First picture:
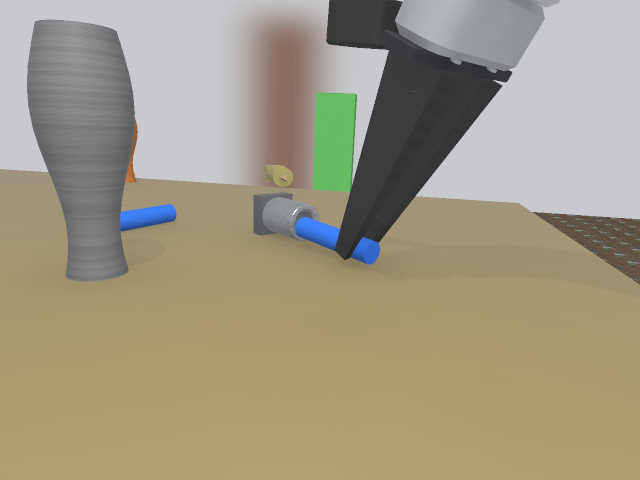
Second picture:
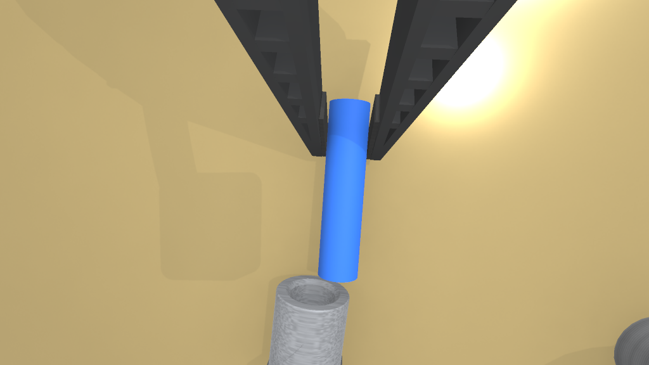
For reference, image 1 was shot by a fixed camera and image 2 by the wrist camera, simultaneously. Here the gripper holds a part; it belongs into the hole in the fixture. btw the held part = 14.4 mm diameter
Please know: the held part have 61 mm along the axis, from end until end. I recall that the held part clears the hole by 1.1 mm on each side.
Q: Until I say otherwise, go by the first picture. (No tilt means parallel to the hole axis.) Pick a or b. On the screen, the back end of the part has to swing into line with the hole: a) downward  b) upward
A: b

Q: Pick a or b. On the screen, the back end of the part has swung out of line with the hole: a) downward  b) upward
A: a

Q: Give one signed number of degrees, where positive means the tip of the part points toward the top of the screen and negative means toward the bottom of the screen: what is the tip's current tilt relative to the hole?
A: 3

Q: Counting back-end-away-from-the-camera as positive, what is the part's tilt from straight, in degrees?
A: 4 degrees

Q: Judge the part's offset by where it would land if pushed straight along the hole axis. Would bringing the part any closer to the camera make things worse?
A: Yes

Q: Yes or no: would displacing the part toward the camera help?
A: No

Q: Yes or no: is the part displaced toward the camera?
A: Yes

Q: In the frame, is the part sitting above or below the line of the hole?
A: Below
